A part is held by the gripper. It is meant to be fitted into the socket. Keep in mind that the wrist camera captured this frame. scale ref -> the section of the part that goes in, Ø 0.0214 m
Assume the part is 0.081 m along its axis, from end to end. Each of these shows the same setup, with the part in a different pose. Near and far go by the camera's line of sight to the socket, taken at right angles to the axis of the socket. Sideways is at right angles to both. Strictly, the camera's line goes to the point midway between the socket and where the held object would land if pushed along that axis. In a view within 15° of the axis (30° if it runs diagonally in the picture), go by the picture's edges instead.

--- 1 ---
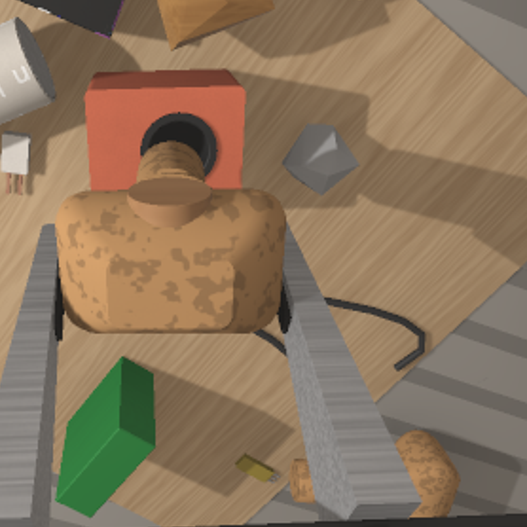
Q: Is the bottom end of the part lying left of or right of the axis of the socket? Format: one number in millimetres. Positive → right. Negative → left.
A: -4.0
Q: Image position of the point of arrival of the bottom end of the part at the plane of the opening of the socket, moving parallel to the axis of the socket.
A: (167, 152)

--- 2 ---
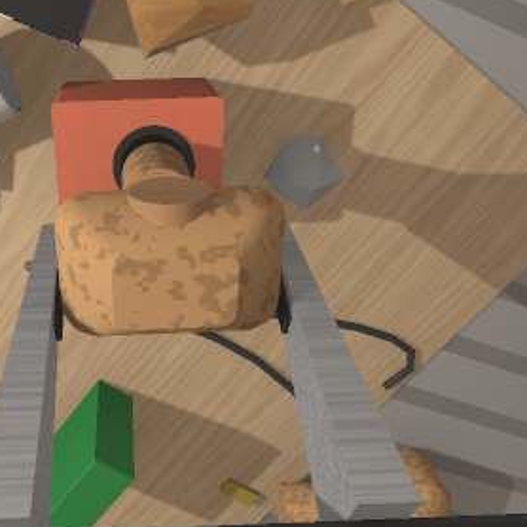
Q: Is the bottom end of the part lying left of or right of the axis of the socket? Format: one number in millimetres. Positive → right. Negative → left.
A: 0.0
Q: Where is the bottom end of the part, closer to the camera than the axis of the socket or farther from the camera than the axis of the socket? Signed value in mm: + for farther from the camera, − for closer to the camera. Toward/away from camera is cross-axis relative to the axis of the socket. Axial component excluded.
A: 0.0
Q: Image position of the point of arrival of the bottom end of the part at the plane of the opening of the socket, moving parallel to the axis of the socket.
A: (153, 167)

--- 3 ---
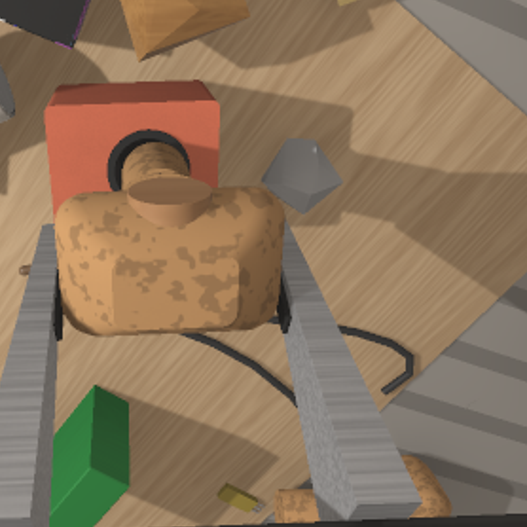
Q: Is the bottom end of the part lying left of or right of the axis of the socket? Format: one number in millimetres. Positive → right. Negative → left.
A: 1.9
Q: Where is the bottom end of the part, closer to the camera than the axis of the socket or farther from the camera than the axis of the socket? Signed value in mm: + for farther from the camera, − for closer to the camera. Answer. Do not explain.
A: -0.3
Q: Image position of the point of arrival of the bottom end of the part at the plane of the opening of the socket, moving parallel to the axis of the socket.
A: (154, 170)

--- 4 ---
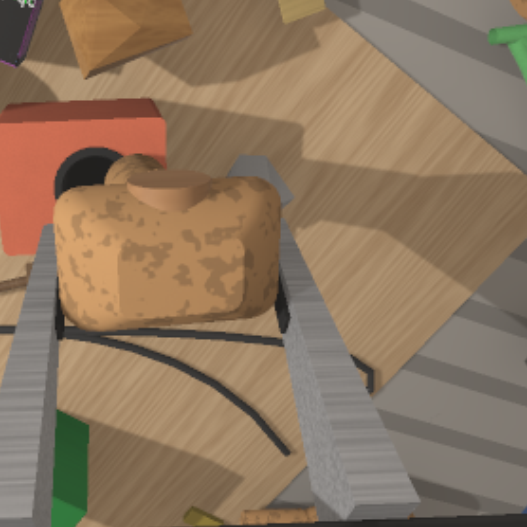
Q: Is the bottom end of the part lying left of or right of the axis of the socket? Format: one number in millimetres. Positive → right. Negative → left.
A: 13.2
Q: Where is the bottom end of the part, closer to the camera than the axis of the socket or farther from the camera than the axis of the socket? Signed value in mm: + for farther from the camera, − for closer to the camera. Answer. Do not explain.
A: -0.2
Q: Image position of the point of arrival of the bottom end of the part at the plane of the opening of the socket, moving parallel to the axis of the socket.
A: (136, 184)

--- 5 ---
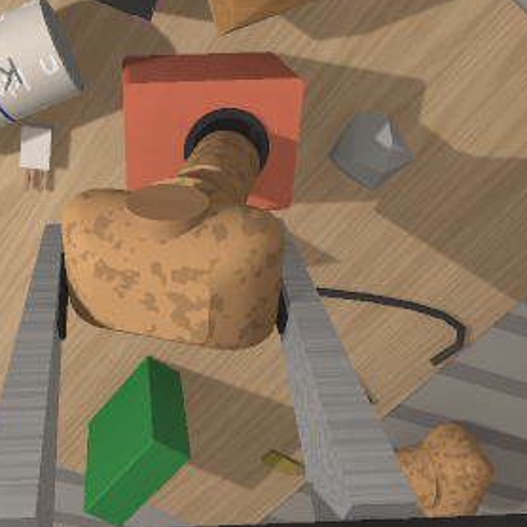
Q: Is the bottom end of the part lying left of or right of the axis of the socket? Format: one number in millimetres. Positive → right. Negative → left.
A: -1.4
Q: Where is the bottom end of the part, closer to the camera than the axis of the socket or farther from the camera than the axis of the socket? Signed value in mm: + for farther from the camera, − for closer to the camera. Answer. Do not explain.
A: 1.4
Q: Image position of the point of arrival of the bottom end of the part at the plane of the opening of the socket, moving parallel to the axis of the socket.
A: (224, 156)

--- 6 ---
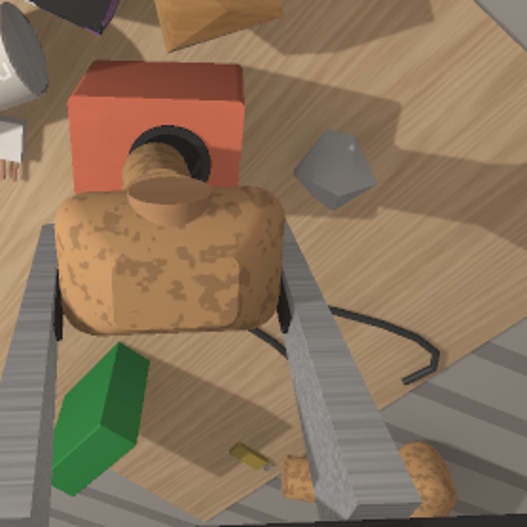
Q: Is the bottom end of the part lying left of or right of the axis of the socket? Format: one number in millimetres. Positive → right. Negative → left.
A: -3.9
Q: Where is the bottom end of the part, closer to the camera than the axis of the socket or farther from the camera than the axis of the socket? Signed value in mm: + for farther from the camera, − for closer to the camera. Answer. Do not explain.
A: 1.3
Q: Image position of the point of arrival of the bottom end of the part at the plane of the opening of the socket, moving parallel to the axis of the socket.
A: (156, 167)

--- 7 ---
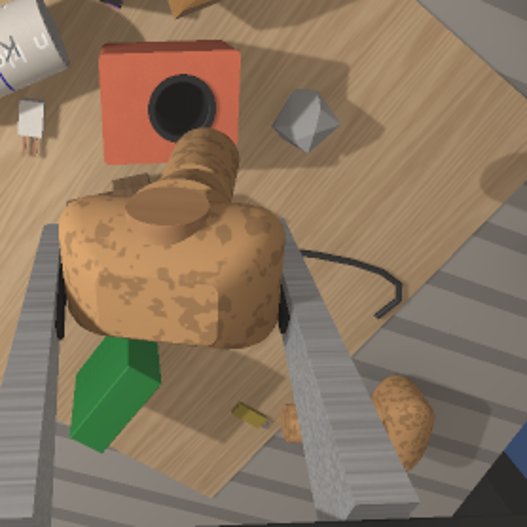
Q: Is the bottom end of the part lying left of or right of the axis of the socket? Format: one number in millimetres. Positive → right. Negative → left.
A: 2.2
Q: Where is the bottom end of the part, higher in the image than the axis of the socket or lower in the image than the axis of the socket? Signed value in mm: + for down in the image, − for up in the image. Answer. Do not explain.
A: 3.1
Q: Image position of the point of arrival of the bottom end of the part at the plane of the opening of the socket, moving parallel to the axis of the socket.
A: (187, 117)

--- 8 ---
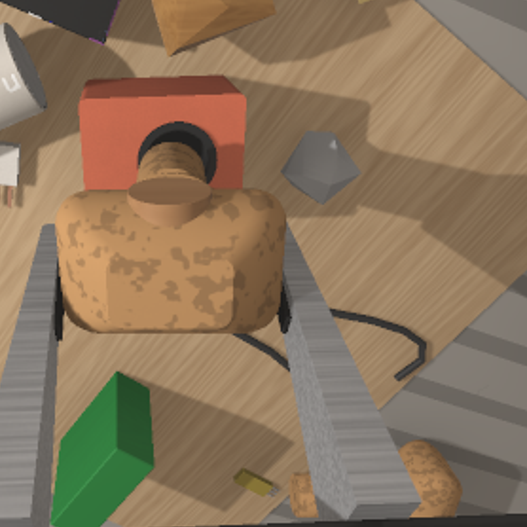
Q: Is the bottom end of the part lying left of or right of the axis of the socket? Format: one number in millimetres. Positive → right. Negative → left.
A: -2.9
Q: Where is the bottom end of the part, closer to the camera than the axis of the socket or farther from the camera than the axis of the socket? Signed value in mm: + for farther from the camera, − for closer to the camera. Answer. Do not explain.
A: -1.4
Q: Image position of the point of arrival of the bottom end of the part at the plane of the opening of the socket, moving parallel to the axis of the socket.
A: (168, 161)
